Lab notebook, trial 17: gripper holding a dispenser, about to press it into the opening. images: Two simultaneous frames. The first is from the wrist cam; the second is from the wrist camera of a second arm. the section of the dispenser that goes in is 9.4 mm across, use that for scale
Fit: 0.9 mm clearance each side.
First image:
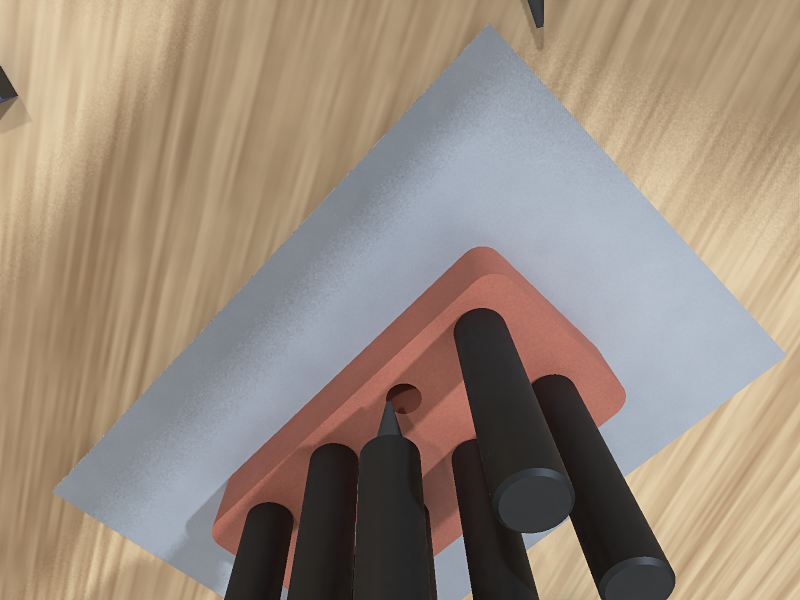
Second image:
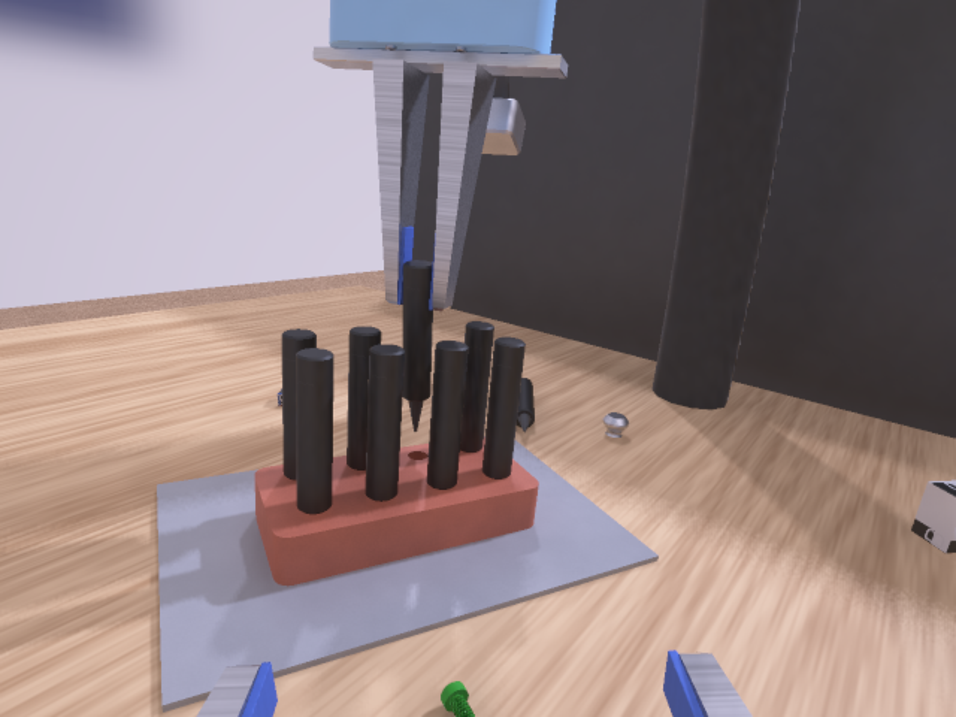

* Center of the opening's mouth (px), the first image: (403, 398)
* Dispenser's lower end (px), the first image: (389, 403)
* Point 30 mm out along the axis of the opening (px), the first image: (407, 459)
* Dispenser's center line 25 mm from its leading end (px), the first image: (390, 464)
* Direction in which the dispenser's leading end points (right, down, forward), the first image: [-0.03, -0.47, 0.88]
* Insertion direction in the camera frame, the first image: [-0.03, -0.40, 0.92]
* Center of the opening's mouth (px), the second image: (417, 455)
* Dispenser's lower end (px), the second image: (415, 431)
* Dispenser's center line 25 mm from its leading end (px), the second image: (416, 391)
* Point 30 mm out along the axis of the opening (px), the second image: (420, 405)
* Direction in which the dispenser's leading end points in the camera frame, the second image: [-0.06, 0.93, 0.37]
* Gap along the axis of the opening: 11.5 mm
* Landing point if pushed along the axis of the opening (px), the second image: (414, 449)
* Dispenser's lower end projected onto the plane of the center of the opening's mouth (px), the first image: (388, 383)
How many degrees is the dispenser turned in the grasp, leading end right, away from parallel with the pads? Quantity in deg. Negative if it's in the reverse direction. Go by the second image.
0
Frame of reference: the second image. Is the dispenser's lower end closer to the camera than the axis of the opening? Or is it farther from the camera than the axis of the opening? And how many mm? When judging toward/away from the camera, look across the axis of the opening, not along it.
7.0 mm farther
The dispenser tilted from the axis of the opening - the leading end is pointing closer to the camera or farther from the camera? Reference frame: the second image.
Farther
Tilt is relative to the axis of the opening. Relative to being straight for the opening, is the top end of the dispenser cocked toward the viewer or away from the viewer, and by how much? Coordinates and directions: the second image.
Toward the viewer, 4°
